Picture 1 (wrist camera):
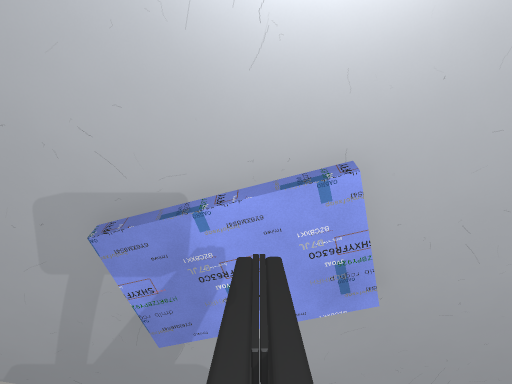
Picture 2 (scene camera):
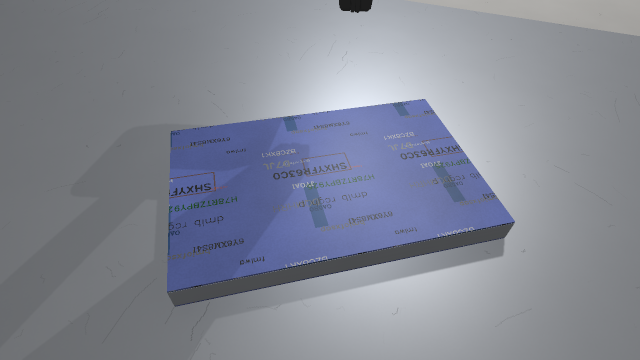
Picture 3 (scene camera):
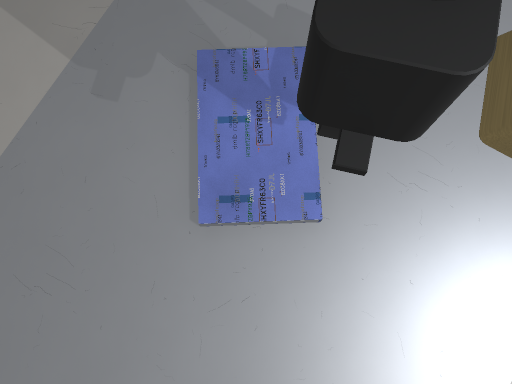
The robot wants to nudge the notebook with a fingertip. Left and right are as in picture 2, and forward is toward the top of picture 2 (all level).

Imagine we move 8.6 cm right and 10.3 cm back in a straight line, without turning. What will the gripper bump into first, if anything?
Nothing
